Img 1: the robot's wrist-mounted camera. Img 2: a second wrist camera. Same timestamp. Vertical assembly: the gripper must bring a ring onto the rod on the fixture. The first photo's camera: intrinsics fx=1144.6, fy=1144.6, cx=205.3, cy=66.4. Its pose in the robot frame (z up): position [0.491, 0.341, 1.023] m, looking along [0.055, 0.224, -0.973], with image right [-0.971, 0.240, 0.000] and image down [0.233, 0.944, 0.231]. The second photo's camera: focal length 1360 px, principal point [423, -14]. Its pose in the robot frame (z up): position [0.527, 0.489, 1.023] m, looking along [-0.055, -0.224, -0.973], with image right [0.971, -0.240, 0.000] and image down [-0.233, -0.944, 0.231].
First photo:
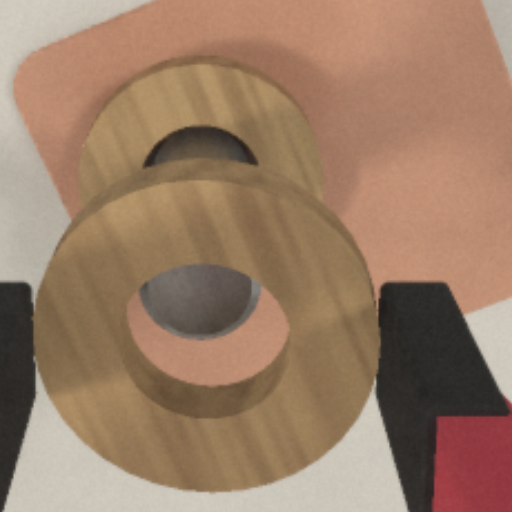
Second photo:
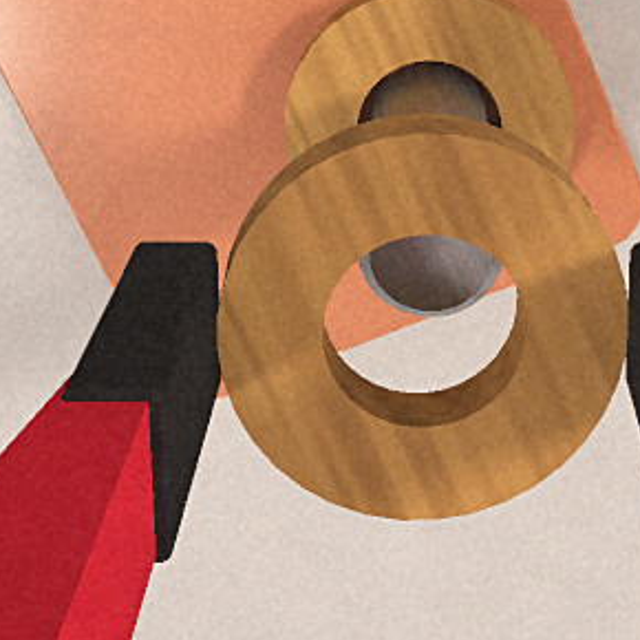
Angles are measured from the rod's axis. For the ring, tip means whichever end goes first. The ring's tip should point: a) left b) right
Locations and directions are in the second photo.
b

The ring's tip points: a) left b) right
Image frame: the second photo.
a

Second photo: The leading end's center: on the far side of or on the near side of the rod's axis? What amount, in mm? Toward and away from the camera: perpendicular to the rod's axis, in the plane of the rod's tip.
far side, 1 mm

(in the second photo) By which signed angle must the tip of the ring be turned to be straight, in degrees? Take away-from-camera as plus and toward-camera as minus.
-3°

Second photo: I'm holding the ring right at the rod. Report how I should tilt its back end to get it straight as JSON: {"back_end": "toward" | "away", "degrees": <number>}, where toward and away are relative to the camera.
{"back_end": "away", "degrees": 3}
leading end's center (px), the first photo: [208, 313]
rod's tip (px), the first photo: [199, 287]
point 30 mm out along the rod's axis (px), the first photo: [198, 382]
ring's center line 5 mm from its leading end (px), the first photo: [206, 329]
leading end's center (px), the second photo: [420, 302]
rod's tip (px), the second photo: [430, 255]
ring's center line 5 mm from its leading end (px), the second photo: [423, 319]
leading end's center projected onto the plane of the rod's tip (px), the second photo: [420, 263]
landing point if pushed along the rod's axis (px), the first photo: [208, 281]
